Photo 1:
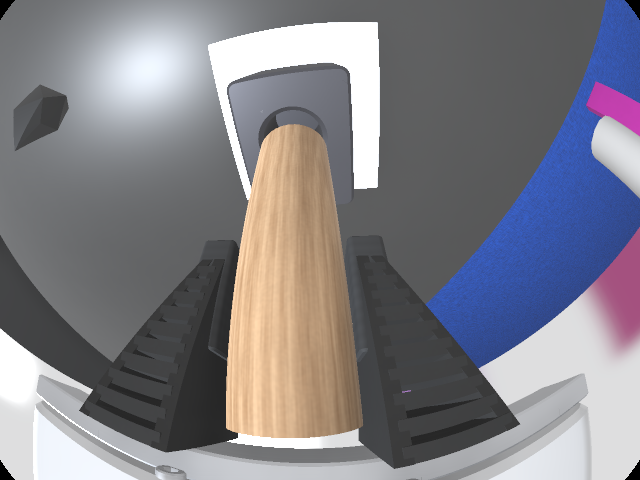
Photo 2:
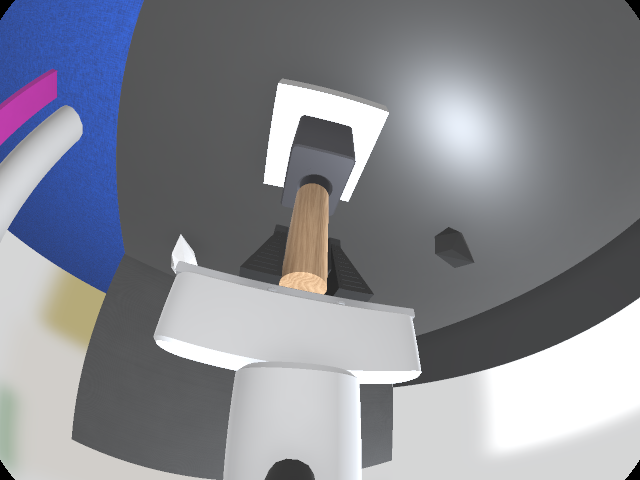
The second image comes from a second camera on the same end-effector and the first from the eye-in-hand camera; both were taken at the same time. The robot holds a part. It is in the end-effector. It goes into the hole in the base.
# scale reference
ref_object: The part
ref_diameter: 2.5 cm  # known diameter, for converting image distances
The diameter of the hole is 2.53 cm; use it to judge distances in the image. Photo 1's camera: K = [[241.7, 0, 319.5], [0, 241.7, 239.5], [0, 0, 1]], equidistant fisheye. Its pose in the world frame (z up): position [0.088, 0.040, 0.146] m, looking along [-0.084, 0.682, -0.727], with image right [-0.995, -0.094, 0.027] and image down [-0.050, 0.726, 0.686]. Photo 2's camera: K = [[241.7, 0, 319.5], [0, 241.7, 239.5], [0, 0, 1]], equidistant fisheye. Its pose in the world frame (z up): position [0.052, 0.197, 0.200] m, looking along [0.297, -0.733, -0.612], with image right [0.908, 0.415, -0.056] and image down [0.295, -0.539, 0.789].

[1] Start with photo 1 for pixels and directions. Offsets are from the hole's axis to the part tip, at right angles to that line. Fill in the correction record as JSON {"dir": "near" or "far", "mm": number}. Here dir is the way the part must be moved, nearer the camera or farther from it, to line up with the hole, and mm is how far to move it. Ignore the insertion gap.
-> {"dir": "near", "mm": 1}
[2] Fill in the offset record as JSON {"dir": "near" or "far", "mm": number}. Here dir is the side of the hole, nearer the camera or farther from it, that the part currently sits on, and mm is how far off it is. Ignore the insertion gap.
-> {"dir": "far", "mm": 1}
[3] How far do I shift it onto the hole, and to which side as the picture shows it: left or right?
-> 1 mm to the left
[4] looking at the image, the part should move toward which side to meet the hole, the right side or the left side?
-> the left side
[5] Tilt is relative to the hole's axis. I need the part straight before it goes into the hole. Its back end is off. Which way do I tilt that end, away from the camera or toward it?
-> Toward the camera.
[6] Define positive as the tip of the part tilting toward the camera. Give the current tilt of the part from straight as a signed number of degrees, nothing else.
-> 8
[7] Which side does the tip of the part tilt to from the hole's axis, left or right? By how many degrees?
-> Left, 4 degrees
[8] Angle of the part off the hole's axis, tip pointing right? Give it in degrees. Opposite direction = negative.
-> -4
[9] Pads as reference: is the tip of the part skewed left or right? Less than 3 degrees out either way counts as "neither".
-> neither
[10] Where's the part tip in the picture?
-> (293, 154)
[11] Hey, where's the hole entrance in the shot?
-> (292, 139)
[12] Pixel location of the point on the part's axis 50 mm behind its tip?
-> (291, 272)
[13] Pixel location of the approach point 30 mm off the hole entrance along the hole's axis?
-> (286, 172)
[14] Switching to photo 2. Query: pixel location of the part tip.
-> (312, 197)
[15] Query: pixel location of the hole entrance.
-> (314, 188)
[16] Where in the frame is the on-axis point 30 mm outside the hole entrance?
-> (311, 214)
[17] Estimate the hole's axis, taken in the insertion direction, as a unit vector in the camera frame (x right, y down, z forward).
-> [0.06, -0.79, 0.61]
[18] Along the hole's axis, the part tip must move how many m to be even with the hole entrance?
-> 0.013 m
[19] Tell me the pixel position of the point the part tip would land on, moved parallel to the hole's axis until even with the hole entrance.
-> (313, 186)
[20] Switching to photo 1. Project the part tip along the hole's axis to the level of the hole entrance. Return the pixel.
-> (295, 142)
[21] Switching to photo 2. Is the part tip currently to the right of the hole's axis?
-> No
